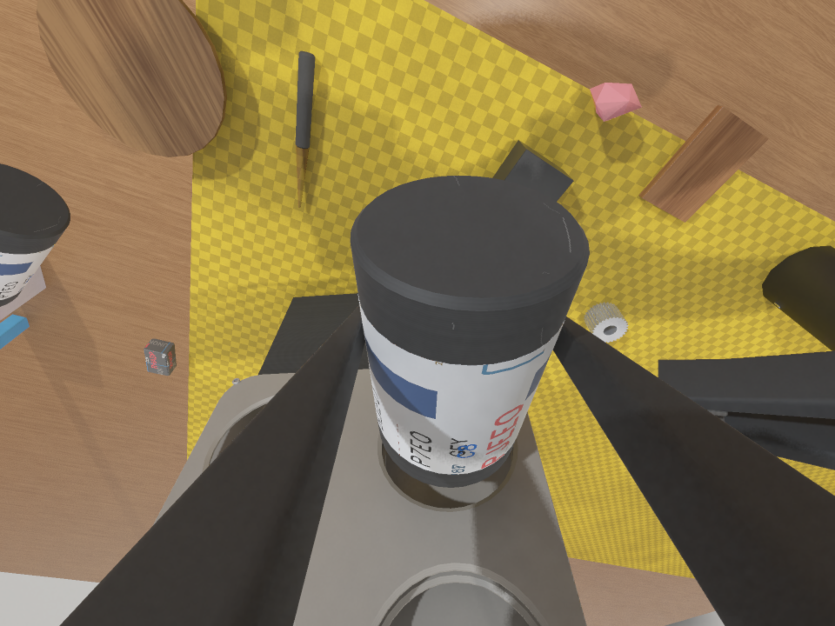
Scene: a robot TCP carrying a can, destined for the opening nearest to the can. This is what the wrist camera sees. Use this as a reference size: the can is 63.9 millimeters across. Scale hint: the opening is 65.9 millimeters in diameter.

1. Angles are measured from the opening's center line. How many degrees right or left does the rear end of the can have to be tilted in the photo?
4.7° left.

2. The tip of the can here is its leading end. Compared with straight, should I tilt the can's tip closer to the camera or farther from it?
Closer to the camera.
